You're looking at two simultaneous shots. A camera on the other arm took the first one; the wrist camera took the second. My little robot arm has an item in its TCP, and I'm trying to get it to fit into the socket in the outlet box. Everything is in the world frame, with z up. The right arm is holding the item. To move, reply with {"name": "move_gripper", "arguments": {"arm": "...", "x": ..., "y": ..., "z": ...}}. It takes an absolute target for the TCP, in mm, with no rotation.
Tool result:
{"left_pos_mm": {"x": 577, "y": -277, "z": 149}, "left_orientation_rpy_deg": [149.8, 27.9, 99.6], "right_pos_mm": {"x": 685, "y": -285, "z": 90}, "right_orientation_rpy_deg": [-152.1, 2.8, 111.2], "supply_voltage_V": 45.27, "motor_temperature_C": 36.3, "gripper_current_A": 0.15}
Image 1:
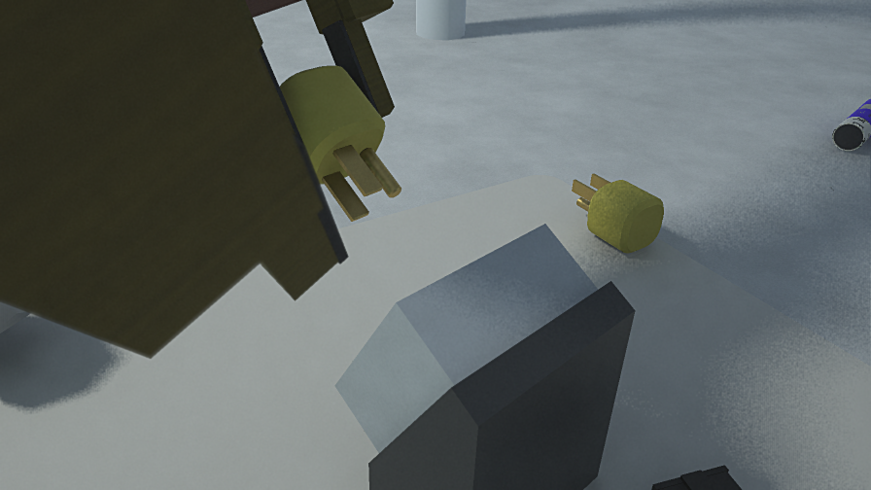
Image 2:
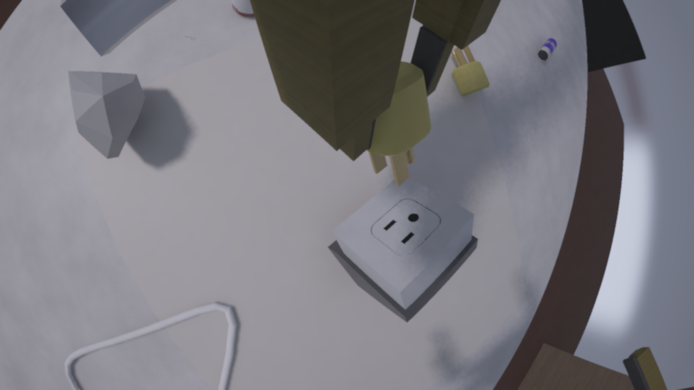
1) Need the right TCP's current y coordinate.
-285 mm
